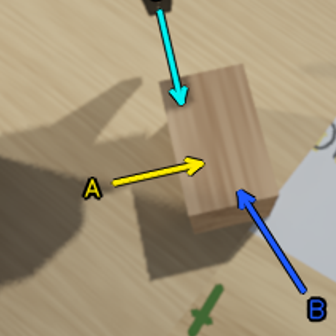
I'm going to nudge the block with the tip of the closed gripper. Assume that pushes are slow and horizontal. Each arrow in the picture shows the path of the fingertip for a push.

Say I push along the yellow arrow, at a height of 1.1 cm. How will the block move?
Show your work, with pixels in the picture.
The push goes from (114, 182) to (200, 163).
In the picture, it goes mostly right.
The center of mass is at (217, 153). Projected to the push's height, it's at (217, 159).
The push's line passes through the center of mass.
Pushing right, through the center of mass, slides it with almost no turn.
Answer: It slides along with almost no turn.
